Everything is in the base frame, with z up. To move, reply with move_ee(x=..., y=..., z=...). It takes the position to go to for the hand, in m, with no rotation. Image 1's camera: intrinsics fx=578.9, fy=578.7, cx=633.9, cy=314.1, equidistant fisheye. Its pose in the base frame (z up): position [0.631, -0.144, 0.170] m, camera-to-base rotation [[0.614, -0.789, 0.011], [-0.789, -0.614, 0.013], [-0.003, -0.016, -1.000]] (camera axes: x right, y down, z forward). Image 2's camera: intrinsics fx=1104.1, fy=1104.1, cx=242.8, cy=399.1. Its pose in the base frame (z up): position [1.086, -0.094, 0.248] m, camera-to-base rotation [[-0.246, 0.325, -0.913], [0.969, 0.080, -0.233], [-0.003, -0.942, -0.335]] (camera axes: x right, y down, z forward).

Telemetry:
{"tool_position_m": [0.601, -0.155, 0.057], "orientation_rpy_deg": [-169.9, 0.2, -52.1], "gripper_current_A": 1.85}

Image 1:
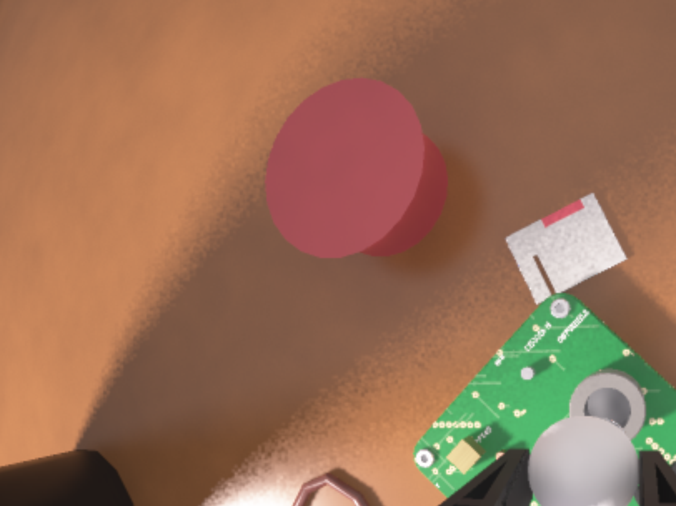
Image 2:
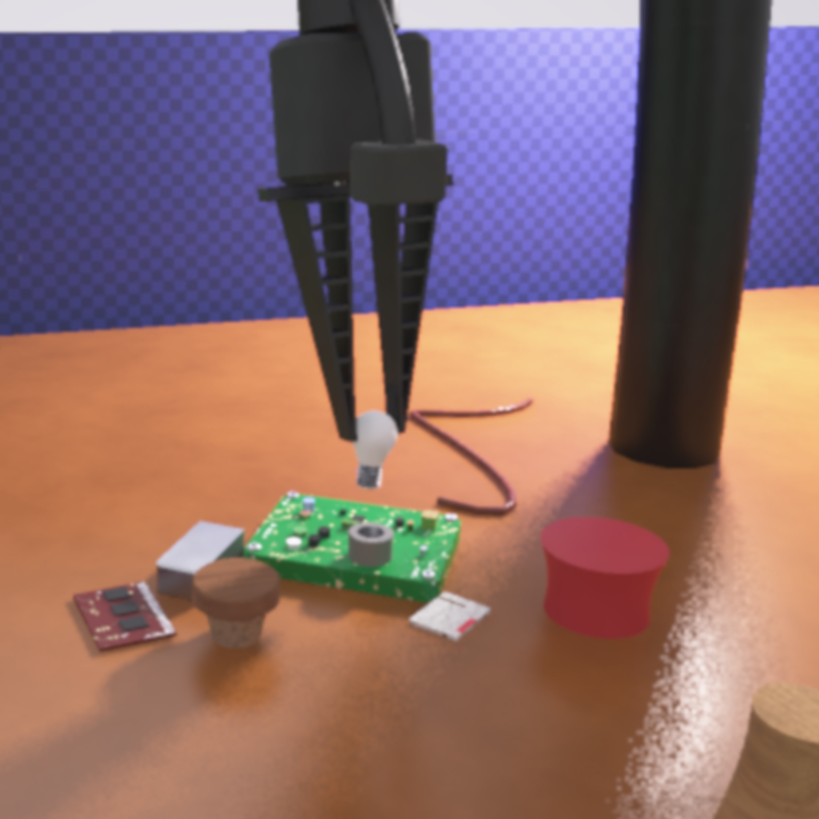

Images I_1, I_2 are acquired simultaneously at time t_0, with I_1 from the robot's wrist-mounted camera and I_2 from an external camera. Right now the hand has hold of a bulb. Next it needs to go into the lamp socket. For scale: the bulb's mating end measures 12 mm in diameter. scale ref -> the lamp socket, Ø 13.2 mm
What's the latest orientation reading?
[-169.9, 0.2, -52.1]
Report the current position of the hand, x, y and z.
[0.601, -0.155, 0.057]
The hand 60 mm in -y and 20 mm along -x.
move_ee(x=0.581, y=-0.215, z=0.057)
